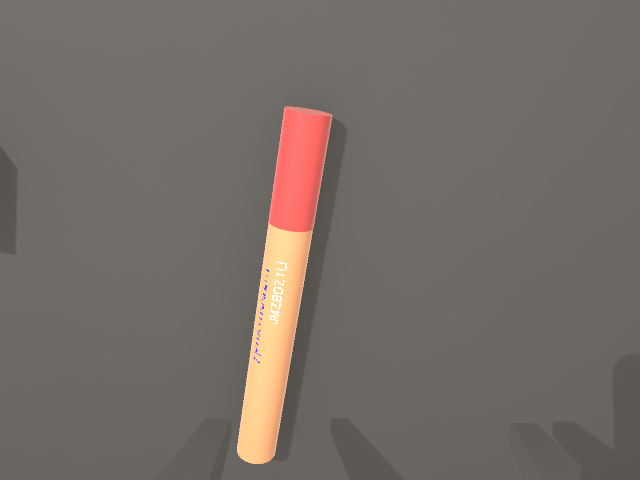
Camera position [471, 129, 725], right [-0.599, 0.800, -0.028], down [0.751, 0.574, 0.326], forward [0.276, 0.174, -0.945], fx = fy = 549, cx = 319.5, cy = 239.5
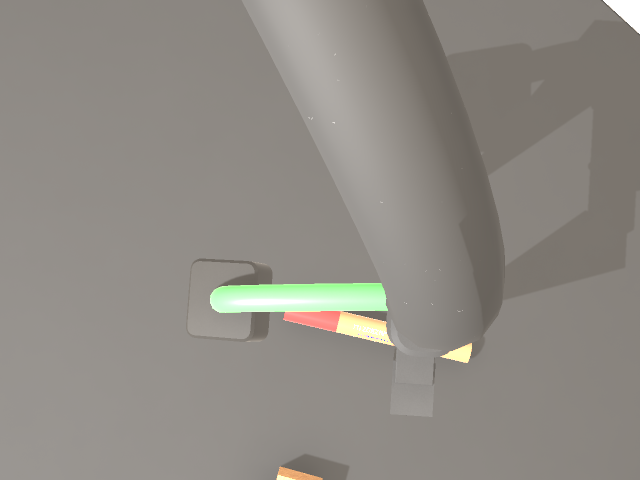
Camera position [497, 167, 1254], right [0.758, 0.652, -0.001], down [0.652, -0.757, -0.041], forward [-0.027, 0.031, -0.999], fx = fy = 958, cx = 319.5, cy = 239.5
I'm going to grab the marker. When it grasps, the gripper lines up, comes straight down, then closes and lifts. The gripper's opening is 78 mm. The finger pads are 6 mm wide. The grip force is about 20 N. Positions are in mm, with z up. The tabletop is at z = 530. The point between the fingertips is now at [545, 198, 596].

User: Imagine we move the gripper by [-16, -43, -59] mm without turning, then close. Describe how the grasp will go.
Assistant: It's held firmly, and lifts cleanly.
